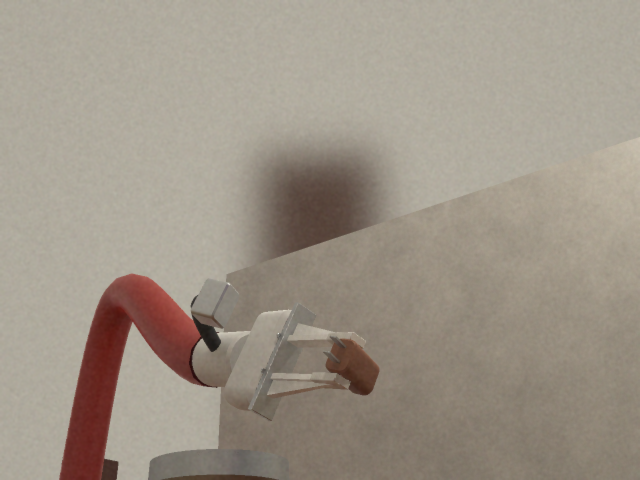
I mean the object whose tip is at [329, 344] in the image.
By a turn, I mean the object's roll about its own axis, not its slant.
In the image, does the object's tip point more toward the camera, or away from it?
toward
